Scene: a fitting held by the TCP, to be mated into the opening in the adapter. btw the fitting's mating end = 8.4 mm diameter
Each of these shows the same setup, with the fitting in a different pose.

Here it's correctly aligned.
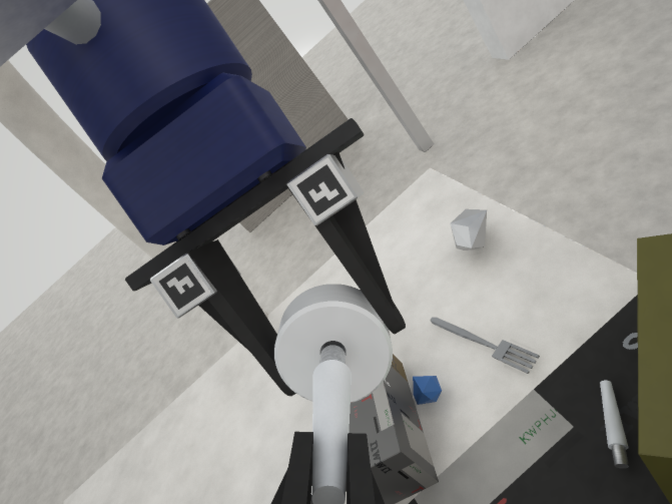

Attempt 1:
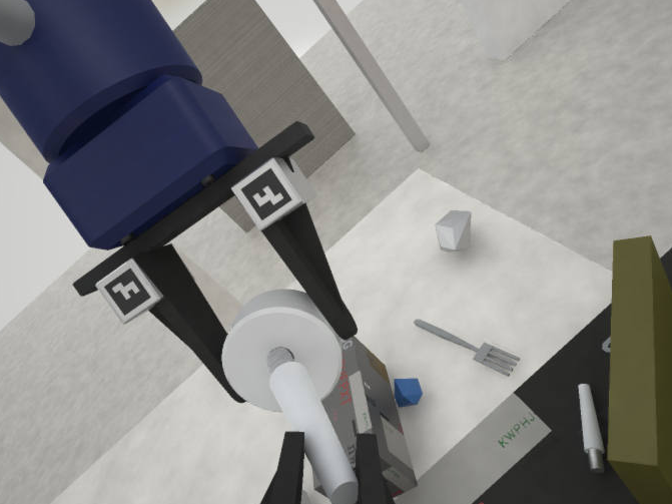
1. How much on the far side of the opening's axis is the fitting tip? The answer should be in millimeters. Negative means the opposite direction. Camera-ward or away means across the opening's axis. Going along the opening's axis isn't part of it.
-1

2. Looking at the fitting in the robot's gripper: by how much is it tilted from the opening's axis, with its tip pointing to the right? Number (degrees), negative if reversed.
-21

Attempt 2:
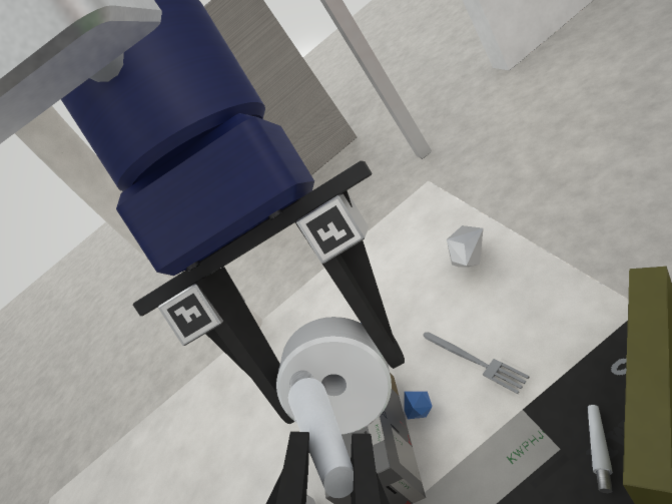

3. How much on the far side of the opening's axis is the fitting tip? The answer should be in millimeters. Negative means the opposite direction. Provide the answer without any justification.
-4

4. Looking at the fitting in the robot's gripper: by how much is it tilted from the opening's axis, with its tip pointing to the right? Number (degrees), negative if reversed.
-12
